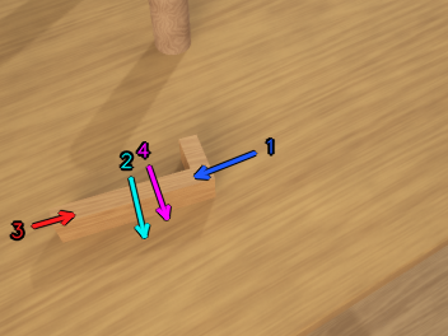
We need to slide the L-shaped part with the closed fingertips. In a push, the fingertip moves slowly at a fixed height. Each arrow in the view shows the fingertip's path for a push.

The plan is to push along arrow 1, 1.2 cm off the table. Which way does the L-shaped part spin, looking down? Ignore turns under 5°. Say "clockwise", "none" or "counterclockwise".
none
